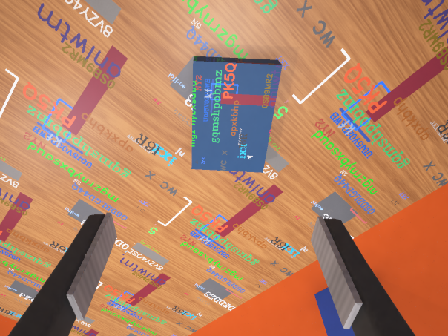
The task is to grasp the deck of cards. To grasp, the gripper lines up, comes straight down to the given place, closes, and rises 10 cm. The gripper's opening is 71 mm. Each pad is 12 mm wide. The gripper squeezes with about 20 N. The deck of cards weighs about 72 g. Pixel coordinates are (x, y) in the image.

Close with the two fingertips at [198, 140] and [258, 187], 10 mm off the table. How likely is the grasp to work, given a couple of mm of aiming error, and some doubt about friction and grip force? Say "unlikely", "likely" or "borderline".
unlikely
